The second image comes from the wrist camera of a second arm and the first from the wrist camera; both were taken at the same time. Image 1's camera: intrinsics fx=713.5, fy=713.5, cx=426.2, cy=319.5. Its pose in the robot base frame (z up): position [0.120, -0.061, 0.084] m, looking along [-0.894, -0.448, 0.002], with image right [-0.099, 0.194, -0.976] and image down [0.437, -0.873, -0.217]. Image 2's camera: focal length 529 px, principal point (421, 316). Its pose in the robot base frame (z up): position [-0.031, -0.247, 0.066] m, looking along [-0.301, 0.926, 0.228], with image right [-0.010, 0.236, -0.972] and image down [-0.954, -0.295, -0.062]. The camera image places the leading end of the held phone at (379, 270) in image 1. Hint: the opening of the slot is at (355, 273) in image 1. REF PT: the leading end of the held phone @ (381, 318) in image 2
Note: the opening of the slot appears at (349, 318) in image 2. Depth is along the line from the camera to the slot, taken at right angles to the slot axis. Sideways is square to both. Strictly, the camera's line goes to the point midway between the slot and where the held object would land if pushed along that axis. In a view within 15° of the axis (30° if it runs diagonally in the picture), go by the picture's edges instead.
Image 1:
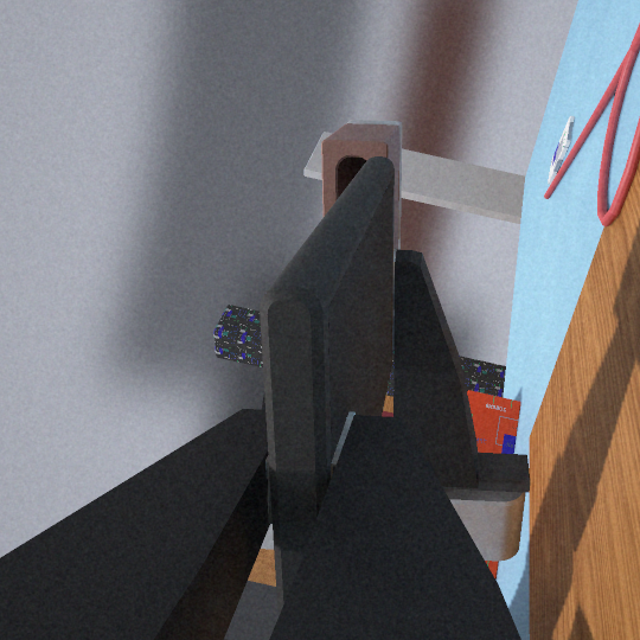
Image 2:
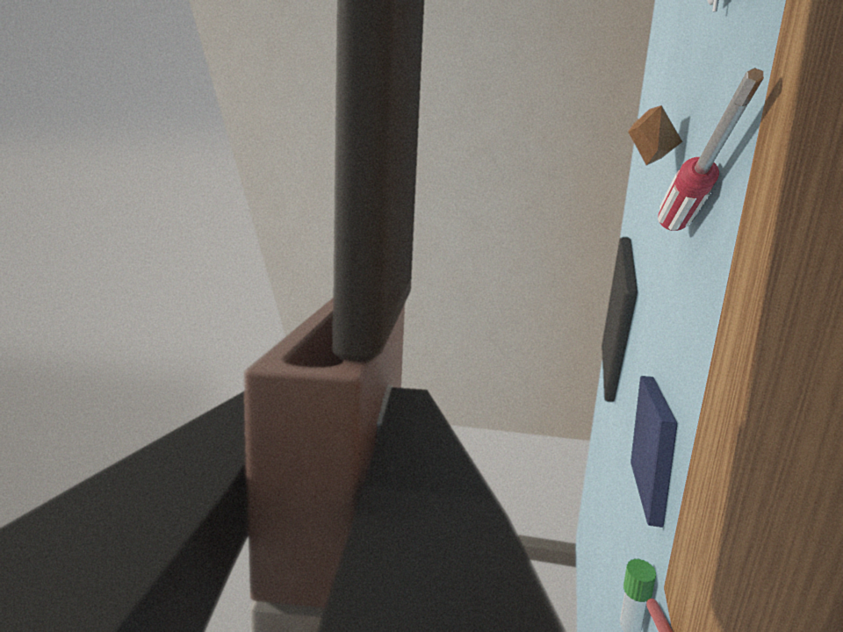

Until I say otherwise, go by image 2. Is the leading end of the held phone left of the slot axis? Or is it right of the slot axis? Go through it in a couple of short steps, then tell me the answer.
Leading end at (381, 318), slot at (349, 318)
Gap along the axis ≈ 0.2 mm
Pushed straight in, it lands at (381, 319)
Its miss has a component of 32.2 px right
Scale that way ≈ 4.61 px/mm
Offset = 32.2 / 4.61 = 7.0 mm
Final answer: Right
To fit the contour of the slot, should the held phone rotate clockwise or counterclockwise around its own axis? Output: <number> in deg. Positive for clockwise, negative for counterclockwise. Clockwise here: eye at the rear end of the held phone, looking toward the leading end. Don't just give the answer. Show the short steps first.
Across its leading end, its midline runs from (369, 318) to (393, 319)
Matched to the slot, that would run from (369, 318) to (393, 319)
So it's rolled about 0°
Final answer: 0
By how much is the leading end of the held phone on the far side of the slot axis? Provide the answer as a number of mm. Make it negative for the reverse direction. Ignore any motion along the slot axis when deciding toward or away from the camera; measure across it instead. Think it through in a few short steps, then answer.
Image 2: leading end at (381, 318), slot at (349, 318)
Image 1: leading end at (379, 270), slot at (355, 273)
Let g be the gap along the axis, d the offset away from image 2's camera, and s the offset to the right in image 2
s ≈ 7.0 mm
In image 2 it looks 0.1 mm out along the axis: 0.97 g + 0.23 d - 0.01 s = 0.1
In image 1 it looks -3.6 mm out along the axis: 0.33 g - 0.8 d - 0.5 s = -3.6
Solving: g = 0.1 mm, d = 0.2 mm
Final answer: 0.2
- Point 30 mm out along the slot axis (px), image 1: (338, 310)
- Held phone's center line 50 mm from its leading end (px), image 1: (355, 339)
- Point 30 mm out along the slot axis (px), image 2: (351, 176)
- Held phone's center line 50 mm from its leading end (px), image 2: (389, 73)
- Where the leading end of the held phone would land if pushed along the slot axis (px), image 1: (379, 270)
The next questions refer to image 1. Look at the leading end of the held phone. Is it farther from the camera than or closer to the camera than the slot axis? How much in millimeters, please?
Closer, 3.6 mm
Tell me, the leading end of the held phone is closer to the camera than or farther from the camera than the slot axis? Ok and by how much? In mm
Closer, 3.6 mm
